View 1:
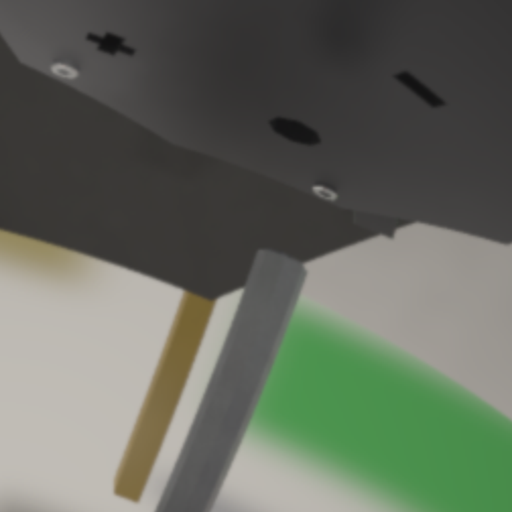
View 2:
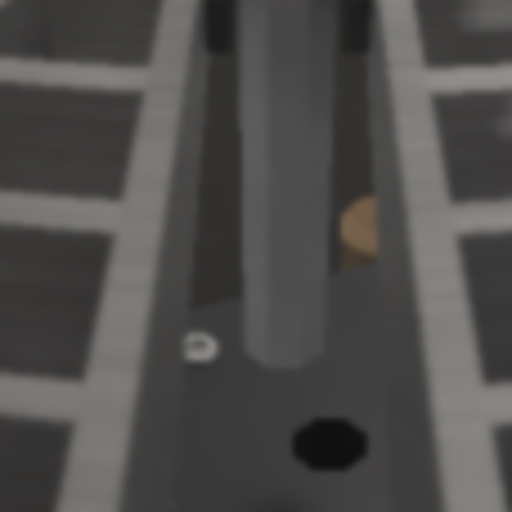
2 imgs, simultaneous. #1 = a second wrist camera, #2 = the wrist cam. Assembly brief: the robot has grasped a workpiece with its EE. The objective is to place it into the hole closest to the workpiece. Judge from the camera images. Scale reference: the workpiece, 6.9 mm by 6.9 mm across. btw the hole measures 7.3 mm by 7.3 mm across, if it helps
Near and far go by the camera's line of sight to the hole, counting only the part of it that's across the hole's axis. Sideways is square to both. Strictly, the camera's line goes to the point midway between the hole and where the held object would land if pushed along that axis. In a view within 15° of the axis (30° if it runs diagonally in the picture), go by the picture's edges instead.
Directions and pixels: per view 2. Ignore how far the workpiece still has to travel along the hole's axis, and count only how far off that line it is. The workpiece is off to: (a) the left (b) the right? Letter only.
a
